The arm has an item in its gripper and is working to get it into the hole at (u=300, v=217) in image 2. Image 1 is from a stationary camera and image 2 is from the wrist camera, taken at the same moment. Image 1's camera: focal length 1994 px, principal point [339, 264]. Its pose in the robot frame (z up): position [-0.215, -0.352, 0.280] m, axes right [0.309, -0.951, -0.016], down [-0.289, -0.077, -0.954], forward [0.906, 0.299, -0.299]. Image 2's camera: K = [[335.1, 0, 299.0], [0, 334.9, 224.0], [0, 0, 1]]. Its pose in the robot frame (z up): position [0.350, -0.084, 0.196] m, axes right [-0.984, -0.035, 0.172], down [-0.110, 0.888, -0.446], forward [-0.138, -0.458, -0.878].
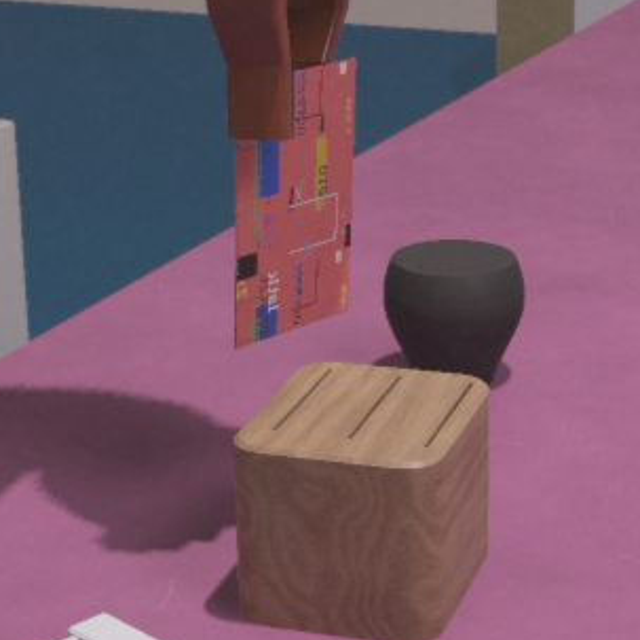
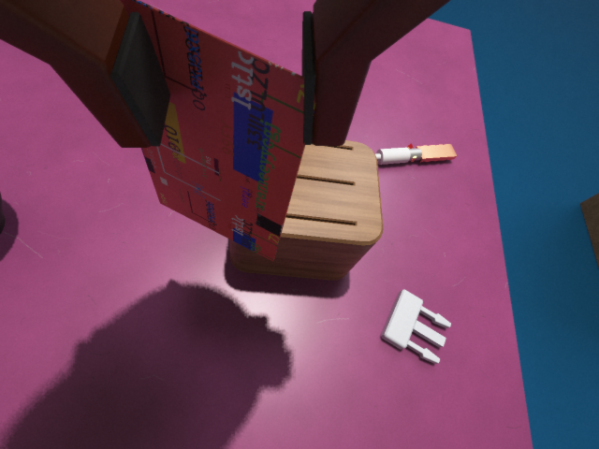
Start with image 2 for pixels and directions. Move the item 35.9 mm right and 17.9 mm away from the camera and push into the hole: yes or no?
No. Tilt the item's top 2° towards the camera, pivoting on its tip. Turn it 24° counterclockwise, as seen from its top. Then make that move, and push it straight in.
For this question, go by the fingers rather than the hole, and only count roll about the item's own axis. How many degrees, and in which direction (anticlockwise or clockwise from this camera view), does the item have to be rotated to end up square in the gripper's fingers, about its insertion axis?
26°, anticlockwise
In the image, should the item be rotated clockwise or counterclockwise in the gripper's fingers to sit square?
counterclockwise
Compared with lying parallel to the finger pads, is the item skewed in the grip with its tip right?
no
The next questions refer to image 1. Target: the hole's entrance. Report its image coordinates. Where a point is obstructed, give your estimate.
[302, 397]
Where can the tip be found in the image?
[293, 329]
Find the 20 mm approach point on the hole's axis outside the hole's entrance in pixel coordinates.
[301, 336]
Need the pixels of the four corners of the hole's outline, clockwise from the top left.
[327, 368], [331, 369], [276, 428], [272, 427]
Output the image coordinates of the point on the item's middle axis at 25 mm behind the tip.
[294, 256]
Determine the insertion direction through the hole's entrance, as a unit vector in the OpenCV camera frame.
[0.02, 0.95, 0.30]
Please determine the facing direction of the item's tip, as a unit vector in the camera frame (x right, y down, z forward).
[-0.03, 0.95, 0.31]
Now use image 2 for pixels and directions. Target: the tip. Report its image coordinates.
[216, 231]
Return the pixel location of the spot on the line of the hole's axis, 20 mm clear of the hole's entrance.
[309, 195]
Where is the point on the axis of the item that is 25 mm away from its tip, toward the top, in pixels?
[213, 198]
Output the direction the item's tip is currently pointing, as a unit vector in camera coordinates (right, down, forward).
[-0.17, 0.48, 0.86]
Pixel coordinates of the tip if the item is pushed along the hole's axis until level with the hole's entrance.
[217, 239]
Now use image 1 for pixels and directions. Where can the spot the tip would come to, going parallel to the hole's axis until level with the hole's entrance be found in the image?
[293, 353]
